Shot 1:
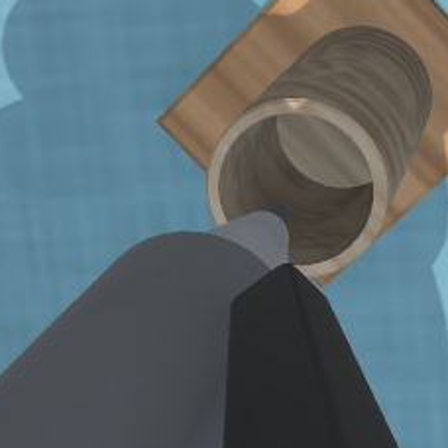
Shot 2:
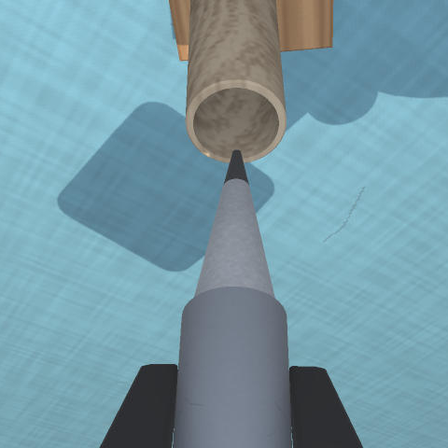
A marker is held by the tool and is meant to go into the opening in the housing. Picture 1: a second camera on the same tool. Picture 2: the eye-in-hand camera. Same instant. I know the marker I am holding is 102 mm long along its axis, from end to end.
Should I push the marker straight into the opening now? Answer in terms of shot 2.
Yes. It's lined up and straight, so push it straight in.
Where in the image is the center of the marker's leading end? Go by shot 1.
(280,211)
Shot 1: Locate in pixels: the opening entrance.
(295,190)
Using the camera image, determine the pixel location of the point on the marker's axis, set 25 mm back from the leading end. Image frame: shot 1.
(235,274)
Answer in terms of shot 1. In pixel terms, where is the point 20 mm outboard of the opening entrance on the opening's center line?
(261,238)
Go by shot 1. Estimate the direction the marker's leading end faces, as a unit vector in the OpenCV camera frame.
[0.22, -0.30, 0.93]
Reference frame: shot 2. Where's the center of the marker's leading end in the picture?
(236,153)
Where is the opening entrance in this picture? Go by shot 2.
(236,125)
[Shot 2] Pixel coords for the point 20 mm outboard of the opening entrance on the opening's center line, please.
(237,189)
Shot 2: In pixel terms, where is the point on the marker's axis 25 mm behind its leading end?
(235,242)
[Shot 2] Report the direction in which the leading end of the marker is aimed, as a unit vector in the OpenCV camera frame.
[0.00, -0.82, 0.58]
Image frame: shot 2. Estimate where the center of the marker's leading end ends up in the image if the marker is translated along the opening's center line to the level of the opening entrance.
(236,125)
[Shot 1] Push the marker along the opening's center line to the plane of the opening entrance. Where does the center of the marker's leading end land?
(295,190)
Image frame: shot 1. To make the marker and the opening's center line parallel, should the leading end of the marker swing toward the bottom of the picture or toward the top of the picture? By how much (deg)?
Up, 1°
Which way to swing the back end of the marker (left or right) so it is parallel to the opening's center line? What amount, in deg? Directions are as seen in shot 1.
Left, 1°
